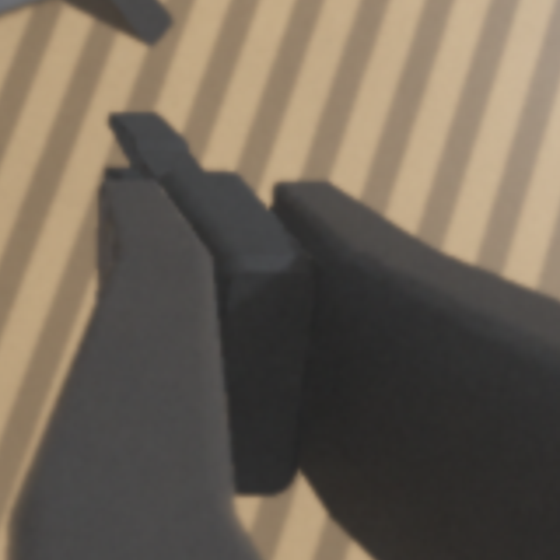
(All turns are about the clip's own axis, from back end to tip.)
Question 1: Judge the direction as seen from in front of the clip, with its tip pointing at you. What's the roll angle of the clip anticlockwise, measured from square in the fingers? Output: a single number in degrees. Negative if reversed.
2.6

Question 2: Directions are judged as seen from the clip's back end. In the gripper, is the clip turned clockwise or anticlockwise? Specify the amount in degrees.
clockwise, 2.6°
